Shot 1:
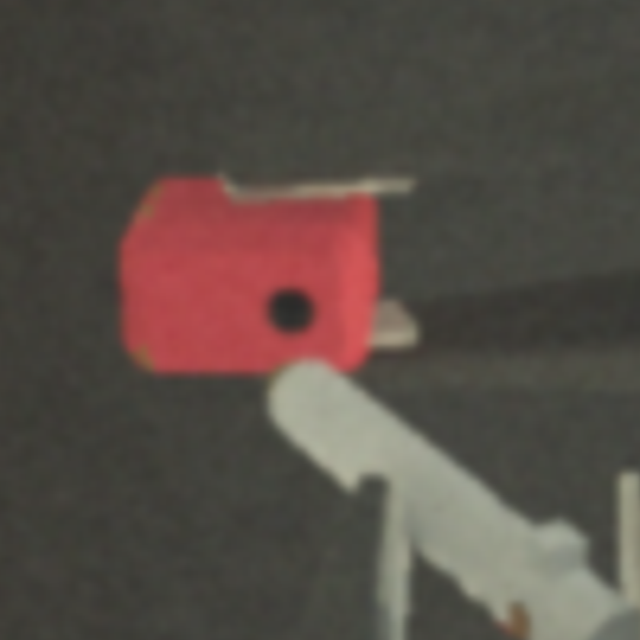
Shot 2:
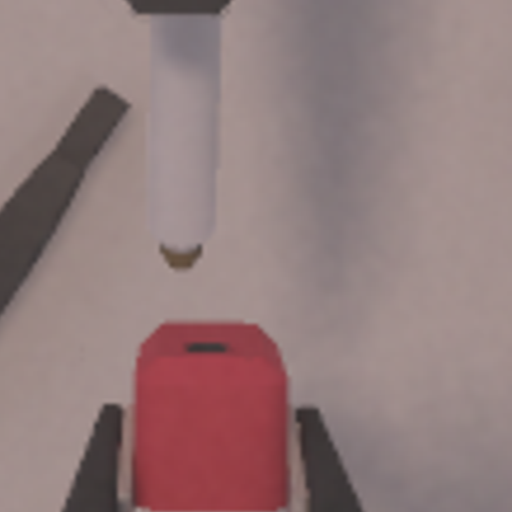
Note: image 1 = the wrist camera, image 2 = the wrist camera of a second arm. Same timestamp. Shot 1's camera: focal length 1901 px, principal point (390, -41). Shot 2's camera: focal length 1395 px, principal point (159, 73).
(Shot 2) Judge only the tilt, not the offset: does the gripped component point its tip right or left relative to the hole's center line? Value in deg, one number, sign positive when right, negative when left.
-1
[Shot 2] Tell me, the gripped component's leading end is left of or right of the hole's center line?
left
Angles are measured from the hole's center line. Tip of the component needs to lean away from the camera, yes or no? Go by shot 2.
No
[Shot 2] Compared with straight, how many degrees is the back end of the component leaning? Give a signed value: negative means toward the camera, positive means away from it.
-32°
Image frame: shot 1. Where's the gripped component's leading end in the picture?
(281, 377)
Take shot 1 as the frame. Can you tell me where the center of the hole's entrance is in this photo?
(290, 311)
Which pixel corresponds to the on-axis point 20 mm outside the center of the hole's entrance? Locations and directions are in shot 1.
(269, 398)
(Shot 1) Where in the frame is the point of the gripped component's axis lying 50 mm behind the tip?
(565, 612)
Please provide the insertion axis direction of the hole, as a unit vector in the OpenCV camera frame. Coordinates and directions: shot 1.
[0.05, -0.23, 0.97]
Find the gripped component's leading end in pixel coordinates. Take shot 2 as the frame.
(181, 262)
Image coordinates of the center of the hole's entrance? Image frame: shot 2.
(206, 347)
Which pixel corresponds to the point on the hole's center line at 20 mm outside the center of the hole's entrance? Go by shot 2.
(207, 169)
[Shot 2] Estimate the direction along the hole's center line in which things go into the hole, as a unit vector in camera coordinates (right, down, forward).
[0.00, 1.00, 0.00]
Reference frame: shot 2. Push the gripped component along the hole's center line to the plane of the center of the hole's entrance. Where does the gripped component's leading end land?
(181, 347)
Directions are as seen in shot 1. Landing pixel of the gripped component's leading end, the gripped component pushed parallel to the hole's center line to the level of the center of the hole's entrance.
(290, 337)
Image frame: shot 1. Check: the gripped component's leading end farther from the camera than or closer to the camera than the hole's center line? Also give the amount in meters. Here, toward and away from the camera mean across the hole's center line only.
farther, 0.0028 m
